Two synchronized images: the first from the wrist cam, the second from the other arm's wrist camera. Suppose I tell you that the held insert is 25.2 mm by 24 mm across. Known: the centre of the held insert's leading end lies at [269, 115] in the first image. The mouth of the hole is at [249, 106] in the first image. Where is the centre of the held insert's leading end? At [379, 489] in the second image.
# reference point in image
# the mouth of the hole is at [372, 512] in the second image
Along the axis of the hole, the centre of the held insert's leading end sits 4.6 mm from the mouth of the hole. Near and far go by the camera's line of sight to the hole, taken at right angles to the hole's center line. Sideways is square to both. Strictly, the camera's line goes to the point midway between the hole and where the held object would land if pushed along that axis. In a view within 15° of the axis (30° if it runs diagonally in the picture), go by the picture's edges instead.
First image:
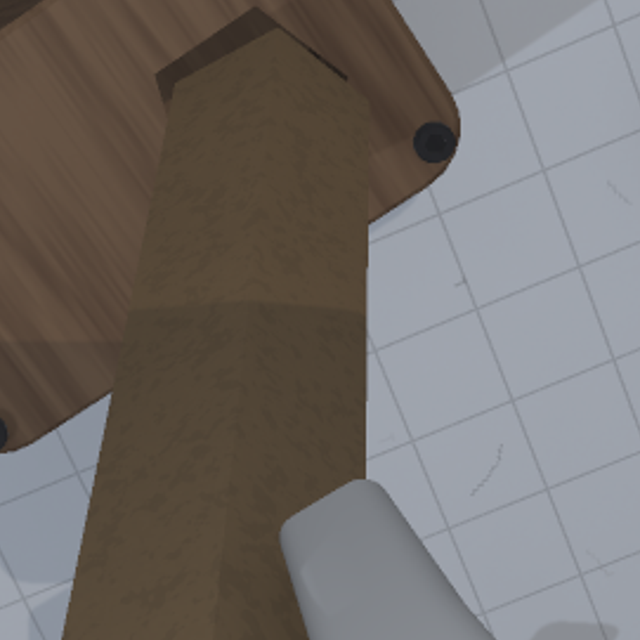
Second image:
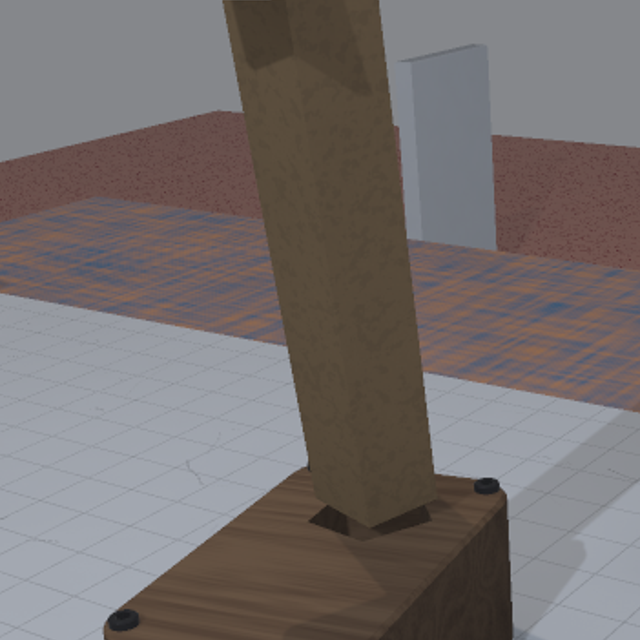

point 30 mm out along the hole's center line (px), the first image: [280, 168]
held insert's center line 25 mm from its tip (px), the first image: [259, 208]
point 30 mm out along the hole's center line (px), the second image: [361, 375]
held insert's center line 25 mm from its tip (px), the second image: [365, 392]
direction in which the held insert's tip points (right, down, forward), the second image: [0.05, 0.77, 0.64]
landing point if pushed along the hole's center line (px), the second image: [381, 510]
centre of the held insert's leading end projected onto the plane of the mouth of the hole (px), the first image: [264, 107]

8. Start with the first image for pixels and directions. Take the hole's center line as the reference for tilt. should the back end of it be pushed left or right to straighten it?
right

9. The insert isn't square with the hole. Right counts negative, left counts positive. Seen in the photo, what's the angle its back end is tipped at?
14°

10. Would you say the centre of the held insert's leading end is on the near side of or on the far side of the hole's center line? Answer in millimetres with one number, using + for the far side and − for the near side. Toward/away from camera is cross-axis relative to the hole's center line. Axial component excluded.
1.0

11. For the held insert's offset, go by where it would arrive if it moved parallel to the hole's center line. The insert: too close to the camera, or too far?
Too far

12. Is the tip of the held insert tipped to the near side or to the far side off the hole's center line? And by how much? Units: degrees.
near side, 7°

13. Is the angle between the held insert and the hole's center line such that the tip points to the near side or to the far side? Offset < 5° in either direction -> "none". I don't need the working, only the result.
near side

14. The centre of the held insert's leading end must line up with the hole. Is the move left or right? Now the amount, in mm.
left, 1.7 mm

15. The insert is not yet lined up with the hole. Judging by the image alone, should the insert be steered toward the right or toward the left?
Toward the left
